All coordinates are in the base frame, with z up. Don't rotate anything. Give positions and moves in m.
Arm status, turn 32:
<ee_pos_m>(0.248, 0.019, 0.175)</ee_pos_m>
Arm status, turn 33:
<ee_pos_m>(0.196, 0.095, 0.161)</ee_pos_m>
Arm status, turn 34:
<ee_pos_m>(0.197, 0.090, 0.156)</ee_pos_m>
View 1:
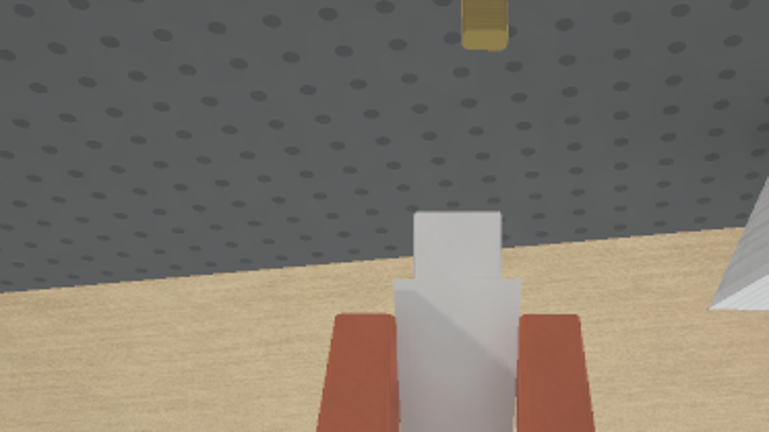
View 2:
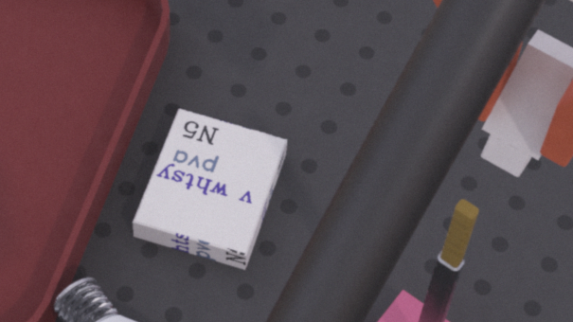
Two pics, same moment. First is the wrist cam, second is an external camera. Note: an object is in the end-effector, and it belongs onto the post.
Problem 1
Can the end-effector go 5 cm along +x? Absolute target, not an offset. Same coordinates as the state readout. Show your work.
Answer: Now at (0.197, 0.090, 0.156)
Move by (0.050, 0.000, 0.000)
x: 0.197 + 0.050 = 0.247
y: 0.090 + 0.000 = 0.090
z: 0.156 + 0.000 = 0.156
So: (0.247, 0.090, 0.156)
